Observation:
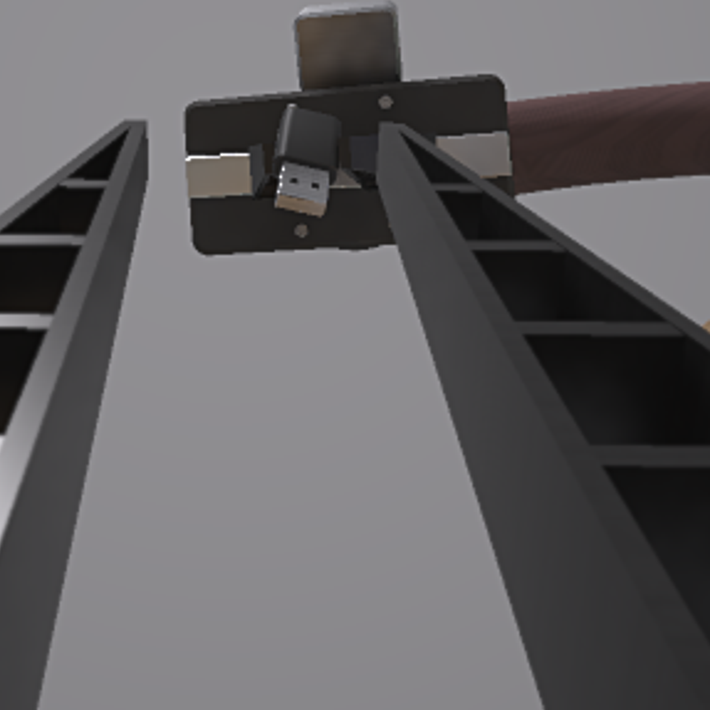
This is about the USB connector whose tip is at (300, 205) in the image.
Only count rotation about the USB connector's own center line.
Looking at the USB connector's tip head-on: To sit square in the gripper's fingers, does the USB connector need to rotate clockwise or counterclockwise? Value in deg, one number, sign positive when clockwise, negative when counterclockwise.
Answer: -21.1
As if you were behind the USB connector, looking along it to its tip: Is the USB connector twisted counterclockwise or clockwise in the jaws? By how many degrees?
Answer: counterclockwise, 21.1°
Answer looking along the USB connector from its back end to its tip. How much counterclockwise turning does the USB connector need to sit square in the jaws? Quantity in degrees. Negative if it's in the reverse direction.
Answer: -21.1
